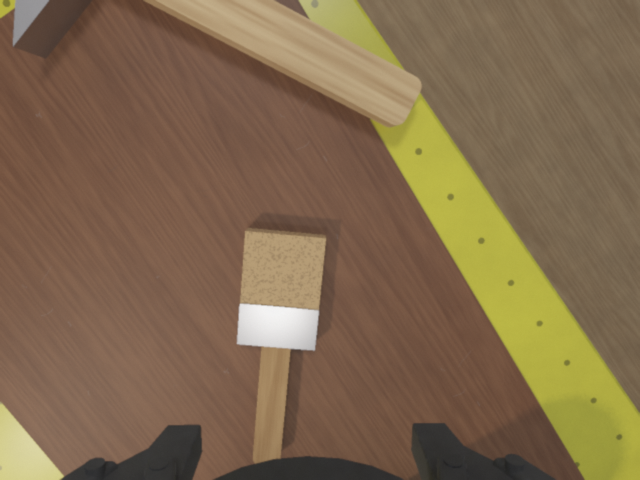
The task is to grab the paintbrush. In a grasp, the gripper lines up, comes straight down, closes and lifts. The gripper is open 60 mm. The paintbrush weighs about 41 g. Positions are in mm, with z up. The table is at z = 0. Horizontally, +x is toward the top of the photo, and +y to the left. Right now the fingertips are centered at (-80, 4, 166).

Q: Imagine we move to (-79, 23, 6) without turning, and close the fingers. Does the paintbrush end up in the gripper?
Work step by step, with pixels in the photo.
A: Open fingertips: (228, 283) and (325, 283)
Their height above the table: 6 mm
Way in: clear.
The fingers overlap it by 6 mm from their tips.
Width at the pads: 48 mm
Once gripped, the pads press on it head-on.
Weight: about 41 g
Center of mass: (277, 331), 32 mm horizontally from the middle of where it's gripped
The pads can hold that.
Answer: Yes.
